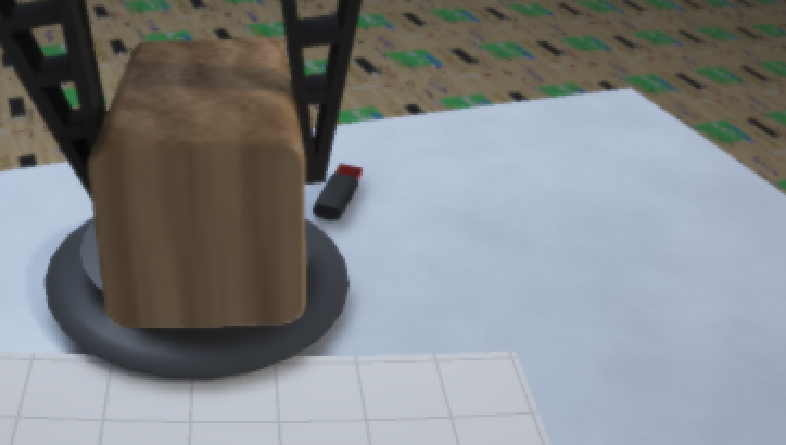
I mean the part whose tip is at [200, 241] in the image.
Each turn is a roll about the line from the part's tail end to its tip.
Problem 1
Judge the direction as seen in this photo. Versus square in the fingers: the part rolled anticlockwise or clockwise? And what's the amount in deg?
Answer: 6.8° clockwise

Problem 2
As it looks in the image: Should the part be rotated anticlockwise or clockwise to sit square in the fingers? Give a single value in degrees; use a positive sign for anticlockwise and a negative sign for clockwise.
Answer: 6.8

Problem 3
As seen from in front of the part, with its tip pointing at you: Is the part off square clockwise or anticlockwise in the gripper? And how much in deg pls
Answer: 6.8° clockwise
